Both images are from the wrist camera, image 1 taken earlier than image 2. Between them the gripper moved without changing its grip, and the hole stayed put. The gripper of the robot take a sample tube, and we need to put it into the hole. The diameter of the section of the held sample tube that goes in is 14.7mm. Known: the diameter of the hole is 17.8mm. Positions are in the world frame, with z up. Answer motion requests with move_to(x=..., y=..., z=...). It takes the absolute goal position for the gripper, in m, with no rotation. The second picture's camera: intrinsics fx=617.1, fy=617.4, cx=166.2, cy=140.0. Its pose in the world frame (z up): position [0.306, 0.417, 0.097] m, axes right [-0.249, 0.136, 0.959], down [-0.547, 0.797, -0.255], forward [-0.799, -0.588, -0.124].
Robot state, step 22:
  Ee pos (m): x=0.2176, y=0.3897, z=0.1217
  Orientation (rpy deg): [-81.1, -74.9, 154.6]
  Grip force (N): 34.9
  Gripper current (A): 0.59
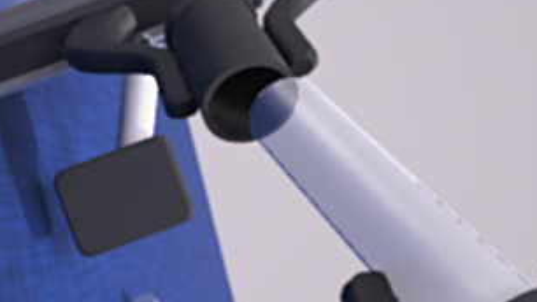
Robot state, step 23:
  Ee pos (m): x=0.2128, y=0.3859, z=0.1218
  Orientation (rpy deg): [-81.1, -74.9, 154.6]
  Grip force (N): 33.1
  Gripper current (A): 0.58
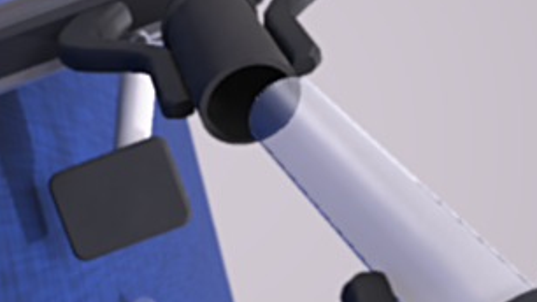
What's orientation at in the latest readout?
[-81.1, -74.9, 154.6]

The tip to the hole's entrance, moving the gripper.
move_to(x=0.2138, y=0.3838, z=0.1166)
